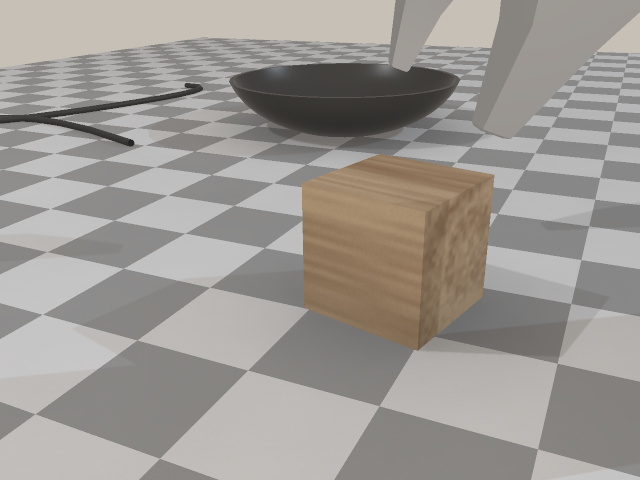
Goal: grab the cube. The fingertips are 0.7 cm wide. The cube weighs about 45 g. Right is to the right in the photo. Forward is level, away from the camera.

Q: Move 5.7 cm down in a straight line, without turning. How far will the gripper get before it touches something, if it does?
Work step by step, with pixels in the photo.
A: Path of the gripper's tip: (431, 92) to (422, 265)
Height above the table: 6.7 cm to 1.0 cm
Nothing is in the way.
Answer: All the way
